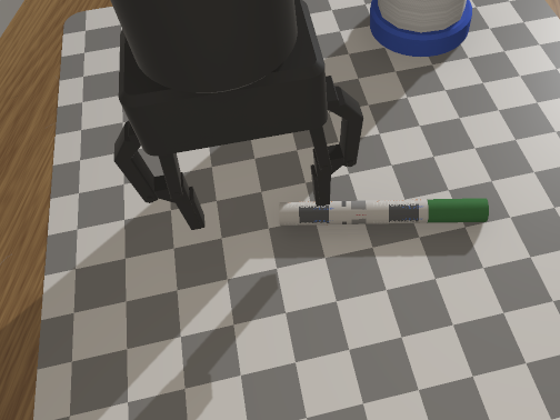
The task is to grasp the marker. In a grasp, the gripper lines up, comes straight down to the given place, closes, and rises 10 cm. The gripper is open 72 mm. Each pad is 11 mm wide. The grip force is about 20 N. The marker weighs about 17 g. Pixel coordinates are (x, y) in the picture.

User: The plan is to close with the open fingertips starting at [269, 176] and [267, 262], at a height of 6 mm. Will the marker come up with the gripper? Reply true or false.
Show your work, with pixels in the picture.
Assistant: Way in: clear.
Between the pads: nothing. They close 2 mm to the side of it.
Answer: false
